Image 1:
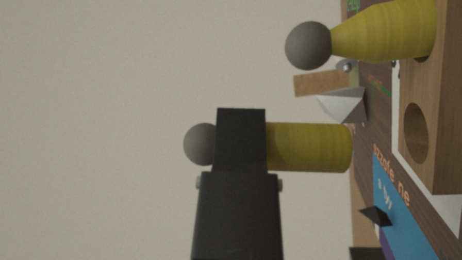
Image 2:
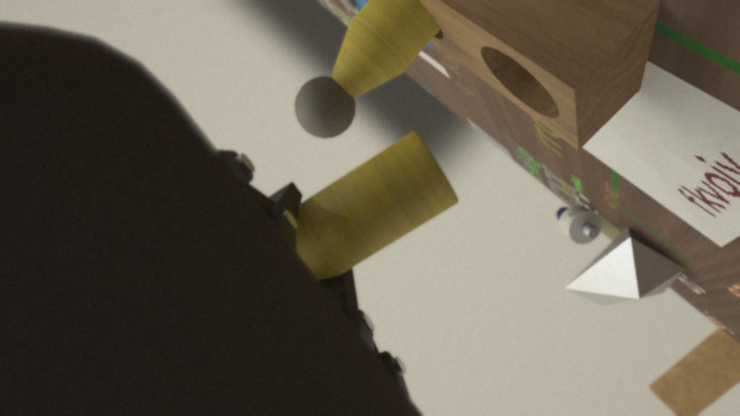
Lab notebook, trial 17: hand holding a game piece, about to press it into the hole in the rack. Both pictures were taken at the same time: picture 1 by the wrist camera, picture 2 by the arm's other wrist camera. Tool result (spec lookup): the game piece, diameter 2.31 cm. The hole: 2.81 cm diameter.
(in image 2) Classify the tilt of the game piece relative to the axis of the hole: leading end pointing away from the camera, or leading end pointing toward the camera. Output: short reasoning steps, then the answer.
If it were straight, the game piece would be seen about 90° from end-on
It's seen about 86° from end-on
Its tail end leans 90 - 86 = 4° toward the camera, so its leading end points away from the camera
=> Away
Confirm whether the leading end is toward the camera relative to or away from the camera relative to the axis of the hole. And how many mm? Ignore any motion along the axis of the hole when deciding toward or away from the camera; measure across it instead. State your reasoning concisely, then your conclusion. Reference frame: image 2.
Image 2: leading end at (436, 166), hole at (518, 83)
Image 1: leading end at (342, 148), hole at (414, 133)
Let g be the gap along the axis, d the offset away from image 2's camera, and s the offset to the right in image 2
s ≈ -0.6 mm
In image 2 it looks 29.1 mm out along the axis: 0.97 g + 0.24 d = 29.1
In image 1 it looks 4.2 mm across the axis (down is positive): -0.77 d + 0.64 s = 4.2
Solving: g = 31.5 mm, d = -6.0 mm
=> Toward, 6.0 mm
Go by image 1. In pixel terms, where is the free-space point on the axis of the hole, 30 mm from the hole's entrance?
(344, 139)
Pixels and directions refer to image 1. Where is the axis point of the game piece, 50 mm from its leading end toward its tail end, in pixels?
(236, 145)
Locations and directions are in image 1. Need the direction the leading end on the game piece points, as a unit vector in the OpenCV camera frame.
[1.00, 0.03, -0.04]
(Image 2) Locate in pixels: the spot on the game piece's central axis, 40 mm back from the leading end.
(315, 242)
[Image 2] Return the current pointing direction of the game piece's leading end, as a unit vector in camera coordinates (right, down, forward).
[0.84, -0.53, -0.11]
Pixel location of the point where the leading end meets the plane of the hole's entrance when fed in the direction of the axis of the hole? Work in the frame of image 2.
(521, 77)
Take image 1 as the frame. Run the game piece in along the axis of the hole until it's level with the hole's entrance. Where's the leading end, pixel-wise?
(419, 142)
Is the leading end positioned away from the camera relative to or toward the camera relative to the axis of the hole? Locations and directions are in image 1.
Toward
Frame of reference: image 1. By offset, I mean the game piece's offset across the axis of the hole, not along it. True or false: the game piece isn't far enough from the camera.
True
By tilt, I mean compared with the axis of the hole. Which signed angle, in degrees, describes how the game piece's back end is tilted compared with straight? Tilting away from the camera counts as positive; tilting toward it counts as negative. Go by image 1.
-14°
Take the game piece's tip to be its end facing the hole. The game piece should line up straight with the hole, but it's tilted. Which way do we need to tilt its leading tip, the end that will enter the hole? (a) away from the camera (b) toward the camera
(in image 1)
b
